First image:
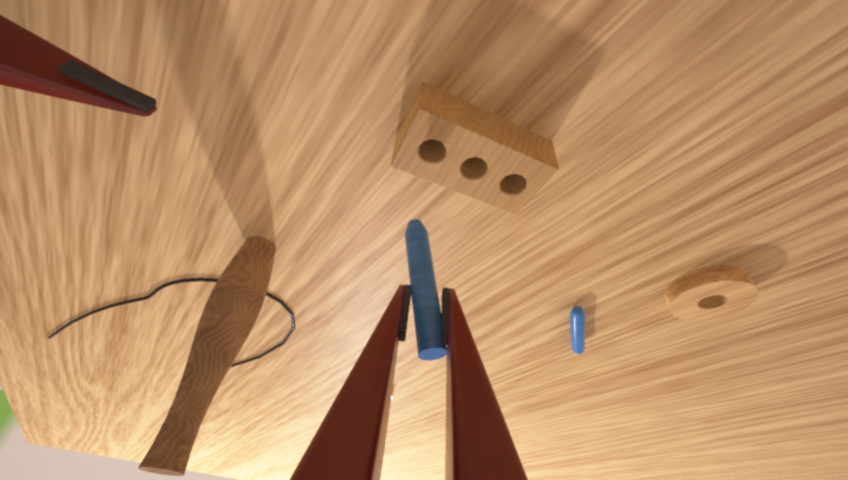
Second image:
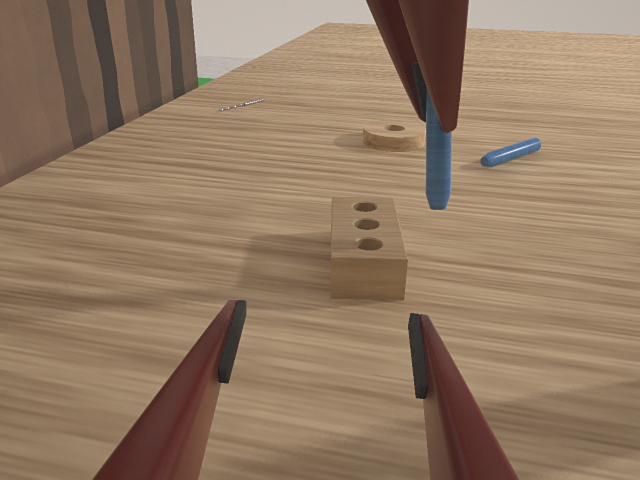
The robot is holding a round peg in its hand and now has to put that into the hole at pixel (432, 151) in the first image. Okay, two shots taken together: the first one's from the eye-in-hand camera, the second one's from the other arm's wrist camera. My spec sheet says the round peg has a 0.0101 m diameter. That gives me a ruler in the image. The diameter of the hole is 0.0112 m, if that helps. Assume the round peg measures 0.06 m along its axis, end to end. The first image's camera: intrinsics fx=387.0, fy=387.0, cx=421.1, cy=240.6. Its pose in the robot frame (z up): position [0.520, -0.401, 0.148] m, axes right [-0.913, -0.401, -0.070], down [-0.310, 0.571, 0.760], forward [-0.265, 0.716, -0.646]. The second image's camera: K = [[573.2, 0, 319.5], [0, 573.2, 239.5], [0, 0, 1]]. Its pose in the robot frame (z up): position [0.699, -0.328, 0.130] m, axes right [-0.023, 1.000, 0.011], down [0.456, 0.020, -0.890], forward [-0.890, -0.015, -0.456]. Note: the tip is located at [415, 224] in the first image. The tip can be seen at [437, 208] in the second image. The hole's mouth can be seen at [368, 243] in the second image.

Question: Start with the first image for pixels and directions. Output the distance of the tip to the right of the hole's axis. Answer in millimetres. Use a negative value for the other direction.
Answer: -4.2
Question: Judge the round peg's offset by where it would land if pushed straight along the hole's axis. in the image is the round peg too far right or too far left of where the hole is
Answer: too far left
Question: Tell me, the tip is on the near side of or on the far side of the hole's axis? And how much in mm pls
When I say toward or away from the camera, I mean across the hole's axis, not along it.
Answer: Far side, 28.5 mm
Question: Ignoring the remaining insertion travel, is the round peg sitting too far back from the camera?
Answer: Yes.
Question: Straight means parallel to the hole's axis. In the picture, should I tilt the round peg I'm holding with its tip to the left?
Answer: No
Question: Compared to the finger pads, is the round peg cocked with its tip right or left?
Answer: Left
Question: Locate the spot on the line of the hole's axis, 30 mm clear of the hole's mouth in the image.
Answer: [427, 203]
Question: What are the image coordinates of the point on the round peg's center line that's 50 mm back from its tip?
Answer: [429, 328]
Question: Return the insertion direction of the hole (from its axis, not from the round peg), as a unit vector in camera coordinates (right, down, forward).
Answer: [0.07, -0.76, 0.65]
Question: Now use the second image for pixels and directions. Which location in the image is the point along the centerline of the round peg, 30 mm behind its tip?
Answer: [438, 135]
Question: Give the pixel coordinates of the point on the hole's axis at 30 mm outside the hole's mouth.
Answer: [372, 176]
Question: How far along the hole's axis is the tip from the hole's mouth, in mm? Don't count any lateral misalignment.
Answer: 14.2 mm
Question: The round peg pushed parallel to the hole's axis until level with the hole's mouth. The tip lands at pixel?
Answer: [434, 238]
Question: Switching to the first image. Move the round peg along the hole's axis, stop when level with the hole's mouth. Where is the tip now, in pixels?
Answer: [417, 201]
